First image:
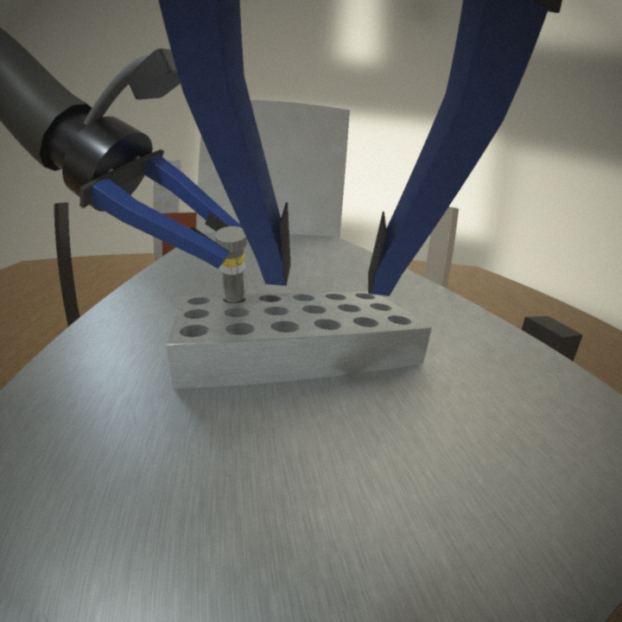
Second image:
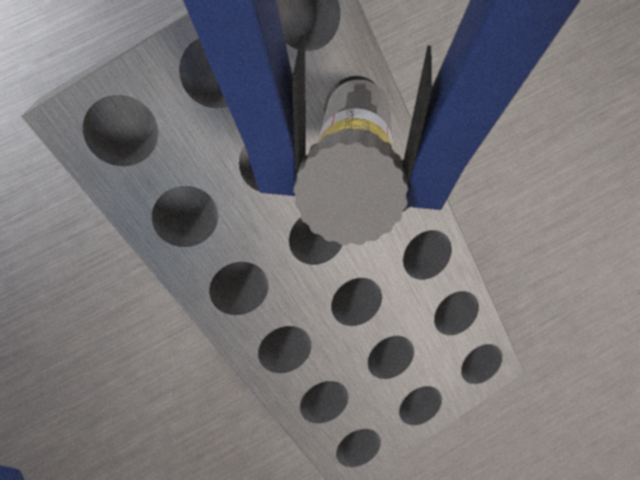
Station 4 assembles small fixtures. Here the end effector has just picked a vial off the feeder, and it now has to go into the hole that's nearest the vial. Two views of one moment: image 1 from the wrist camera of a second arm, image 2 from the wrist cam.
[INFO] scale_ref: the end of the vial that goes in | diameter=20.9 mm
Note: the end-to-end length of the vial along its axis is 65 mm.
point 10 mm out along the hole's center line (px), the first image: [234, 289]
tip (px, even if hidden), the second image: [358, 110]
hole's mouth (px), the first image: [234, 299]
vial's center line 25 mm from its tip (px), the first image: [233, 273]
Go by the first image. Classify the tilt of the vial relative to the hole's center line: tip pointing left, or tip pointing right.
right
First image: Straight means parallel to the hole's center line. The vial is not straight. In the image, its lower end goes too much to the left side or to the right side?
right
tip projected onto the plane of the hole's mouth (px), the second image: [354, 108]
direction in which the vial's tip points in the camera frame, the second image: [0.09, -0.50, 0.86]
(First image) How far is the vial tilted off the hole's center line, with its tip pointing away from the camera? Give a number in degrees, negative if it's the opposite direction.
+24
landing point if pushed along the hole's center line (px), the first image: [234, 299]
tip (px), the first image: [234, 295]
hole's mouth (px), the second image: [354, 108]
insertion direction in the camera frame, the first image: [-0.07, 0.94, 0.34]
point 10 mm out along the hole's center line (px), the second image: [365, 113]
